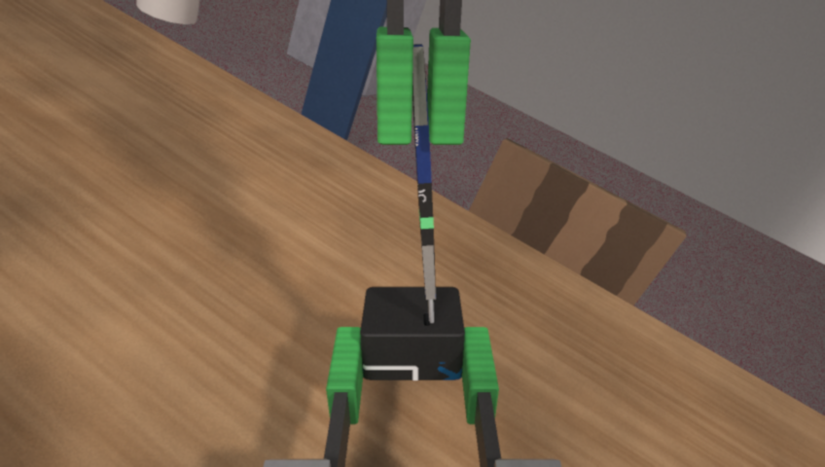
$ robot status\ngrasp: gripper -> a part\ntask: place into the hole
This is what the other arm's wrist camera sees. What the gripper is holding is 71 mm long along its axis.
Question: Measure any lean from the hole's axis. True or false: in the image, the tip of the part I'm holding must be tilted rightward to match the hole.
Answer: False

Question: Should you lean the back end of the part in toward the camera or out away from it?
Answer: toward

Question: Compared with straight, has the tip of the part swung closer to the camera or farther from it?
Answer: closer

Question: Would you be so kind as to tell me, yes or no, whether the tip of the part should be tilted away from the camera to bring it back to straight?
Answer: Yes

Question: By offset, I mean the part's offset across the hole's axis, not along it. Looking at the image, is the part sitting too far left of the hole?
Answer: No

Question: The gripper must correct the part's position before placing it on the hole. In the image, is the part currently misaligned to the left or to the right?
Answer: To the right
